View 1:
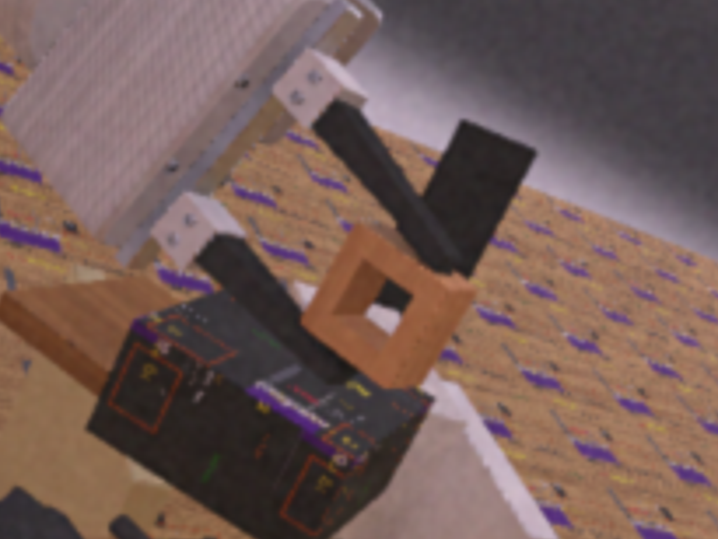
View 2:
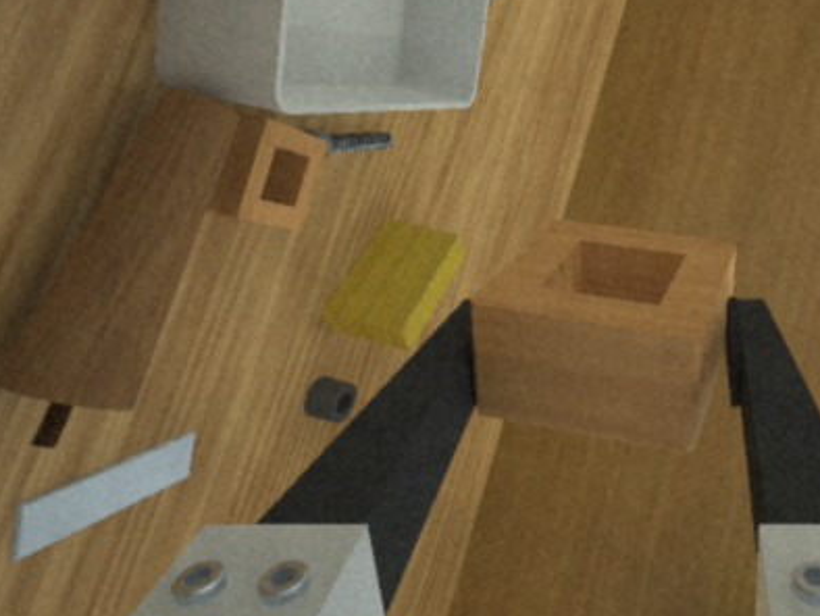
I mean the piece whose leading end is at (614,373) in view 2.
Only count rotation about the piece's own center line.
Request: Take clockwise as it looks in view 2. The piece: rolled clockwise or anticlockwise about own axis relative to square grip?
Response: Clockwise
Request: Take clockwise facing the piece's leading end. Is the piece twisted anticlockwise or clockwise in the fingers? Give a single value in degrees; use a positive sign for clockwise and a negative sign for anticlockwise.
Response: -12
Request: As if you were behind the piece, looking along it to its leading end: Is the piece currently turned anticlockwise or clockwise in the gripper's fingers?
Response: Clockwise
